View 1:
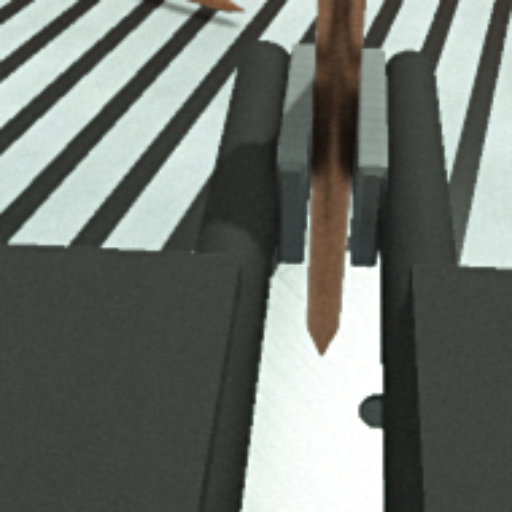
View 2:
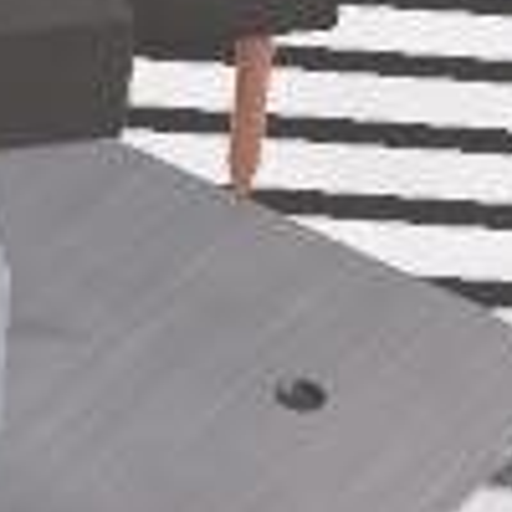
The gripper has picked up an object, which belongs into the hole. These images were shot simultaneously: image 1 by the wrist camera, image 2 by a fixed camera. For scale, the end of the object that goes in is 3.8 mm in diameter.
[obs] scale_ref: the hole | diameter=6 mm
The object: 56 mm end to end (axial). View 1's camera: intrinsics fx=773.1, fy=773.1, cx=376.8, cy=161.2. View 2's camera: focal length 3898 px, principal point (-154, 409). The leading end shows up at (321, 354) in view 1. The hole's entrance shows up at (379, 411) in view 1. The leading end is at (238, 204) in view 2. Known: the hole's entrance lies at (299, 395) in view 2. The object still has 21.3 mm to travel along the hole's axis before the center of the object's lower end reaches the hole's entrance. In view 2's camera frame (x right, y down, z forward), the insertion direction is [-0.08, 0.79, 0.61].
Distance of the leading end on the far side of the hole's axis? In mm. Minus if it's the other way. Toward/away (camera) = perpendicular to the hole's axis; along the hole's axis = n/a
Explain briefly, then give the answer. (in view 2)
View 2: leading end at (238, 204), hole at (299, 395)
View 1: leading end at (321, 354), hole at (379, 411)
Let g be the gap along the axis, d the offset away from view 2's camera, and s the offset to the right in view 2
s ≈ -10.5 mm
In view 2 it looks 19.8 mm out along the axis: 0.8 g + 0.6 d + 0.01 s = 19.8
In view 1 it looks -7.4 mm across the axis (right is positive): -0.96 d + 0.28 s = -7.4
Solving: g = 21.4 mm, d = 4.6 mm
Answer: 4.6
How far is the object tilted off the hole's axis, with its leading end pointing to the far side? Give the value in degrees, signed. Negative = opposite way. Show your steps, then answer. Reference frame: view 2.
If it were straight, the object would be seen about 56° from end-on
It's seen about 55° from end-on
Its top leans 56 - 55 = 1° to the near side, so its leading end points to the far side
Answer: 1
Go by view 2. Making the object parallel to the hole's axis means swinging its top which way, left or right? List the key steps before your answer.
Leading end at (238, 204)
20 mm back along its center line: (255, 55)
If it were straight, that would be at (264, 54)
The difference has a component of 9.1 px left
At about 9.2 px/mm, that's 9.1 / 9.2 = 1.0 mm
Its top leans asin(1.0 / 20) = 3° that way, so its leading end points right
Answer: right
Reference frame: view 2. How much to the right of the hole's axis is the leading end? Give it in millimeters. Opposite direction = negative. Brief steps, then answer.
Leading end at (238, 204), hole at (299, 395)
Gap along the axis ≈ 21.3 mm
Pushed straight in, it lands at (212, 355)
Its miss has a component of 92.1 px left
Scale that way ≈ 8.74 px/mm
Offset = 92.1 / 8.74 = 10.5 mm
Answer: -10.5
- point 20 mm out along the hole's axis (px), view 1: (392, 315)
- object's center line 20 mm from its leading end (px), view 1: (328, 232)
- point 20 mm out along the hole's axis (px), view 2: (326, 253)
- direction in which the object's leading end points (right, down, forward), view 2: [-0.03, 0.78, 0.62]
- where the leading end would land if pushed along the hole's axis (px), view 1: (314, 459)
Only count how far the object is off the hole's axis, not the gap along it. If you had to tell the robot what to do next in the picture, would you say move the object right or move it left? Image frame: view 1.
I'd say move it right.
